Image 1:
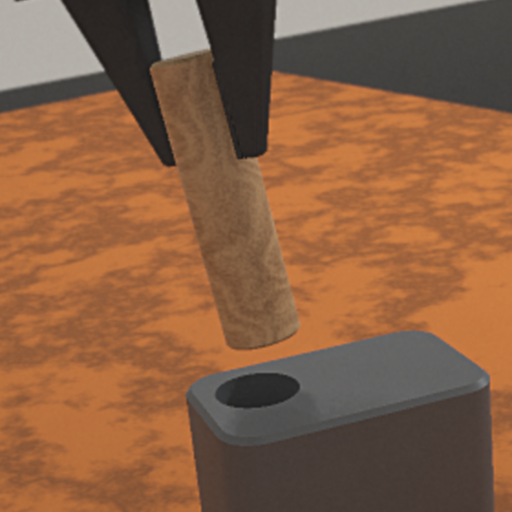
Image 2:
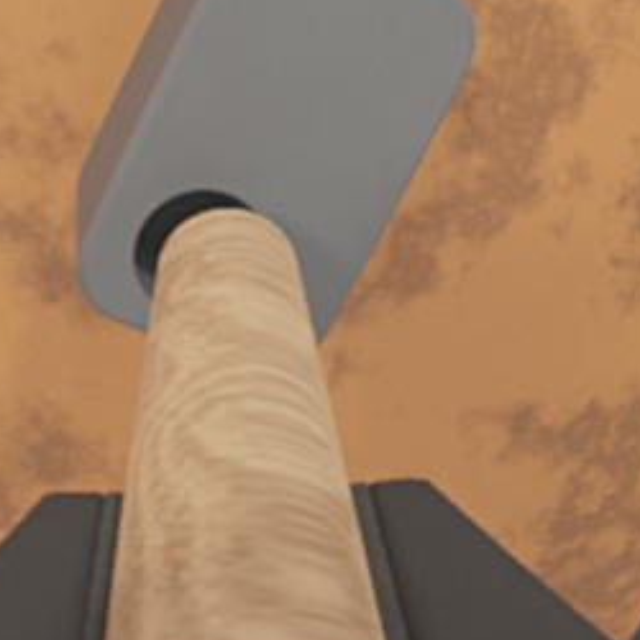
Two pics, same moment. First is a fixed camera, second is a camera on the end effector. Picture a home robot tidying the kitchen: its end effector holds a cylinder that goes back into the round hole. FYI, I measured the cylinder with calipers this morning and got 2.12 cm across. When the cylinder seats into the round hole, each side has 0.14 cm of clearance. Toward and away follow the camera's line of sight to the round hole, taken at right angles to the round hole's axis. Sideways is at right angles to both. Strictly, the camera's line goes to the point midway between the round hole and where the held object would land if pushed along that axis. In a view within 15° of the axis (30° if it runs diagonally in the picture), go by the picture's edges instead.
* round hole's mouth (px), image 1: (257, 390)
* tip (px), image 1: (264, 337)
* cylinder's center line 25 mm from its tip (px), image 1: (241, 251)
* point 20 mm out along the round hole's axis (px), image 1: (250, 323)
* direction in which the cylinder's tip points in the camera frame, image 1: [0.23, 0.93, 0.29]
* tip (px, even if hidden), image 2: (227, 271)
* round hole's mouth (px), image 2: (201, 255)
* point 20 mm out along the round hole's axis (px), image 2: (222, 304)
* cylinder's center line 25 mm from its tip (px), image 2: (230, 356)
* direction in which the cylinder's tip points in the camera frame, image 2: [-0.06, -0.31, 0.95]
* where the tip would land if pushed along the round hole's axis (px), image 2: (211, 237)
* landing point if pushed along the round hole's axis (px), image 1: (269, 387)
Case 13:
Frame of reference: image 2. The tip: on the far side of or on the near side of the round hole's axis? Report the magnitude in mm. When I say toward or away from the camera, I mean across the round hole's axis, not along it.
2.3 mm to the near side
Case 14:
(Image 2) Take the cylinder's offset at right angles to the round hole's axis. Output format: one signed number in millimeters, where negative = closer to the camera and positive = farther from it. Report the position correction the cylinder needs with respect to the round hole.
2.3
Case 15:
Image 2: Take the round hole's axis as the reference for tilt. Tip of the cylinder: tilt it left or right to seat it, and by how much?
Left by 10°
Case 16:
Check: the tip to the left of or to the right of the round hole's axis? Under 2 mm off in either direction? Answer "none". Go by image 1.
right
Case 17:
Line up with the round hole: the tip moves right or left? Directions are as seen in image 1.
left
